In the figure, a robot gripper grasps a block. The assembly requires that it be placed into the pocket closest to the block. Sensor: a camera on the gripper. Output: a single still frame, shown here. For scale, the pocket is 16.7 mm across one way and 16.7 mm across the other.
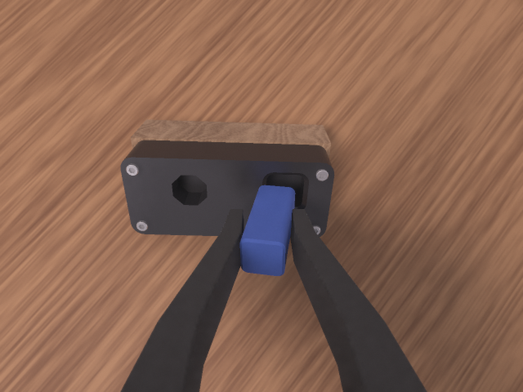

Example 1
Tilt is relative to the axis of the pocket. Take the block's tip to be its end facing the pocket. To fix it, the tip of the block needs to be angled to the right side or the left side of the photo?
It needs to be angled to the left side.

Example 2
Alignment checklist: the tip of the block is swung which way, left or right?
right

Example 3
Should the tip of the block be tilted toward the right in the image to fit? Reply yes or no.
no

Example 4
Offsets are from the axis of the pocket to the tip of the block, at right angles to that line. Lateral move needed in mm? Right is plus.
3.9 mm

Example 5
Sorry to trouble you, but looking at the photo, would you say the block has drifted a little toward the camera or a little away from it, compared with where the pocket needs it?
away

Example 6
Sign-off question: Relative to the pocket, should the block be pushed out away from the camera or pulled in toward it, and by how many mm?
In toward the camera, 1.9 mm

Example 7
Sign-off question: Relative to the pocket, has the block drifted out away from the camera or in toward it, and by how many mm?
Out away from the camera, 1.9 mm
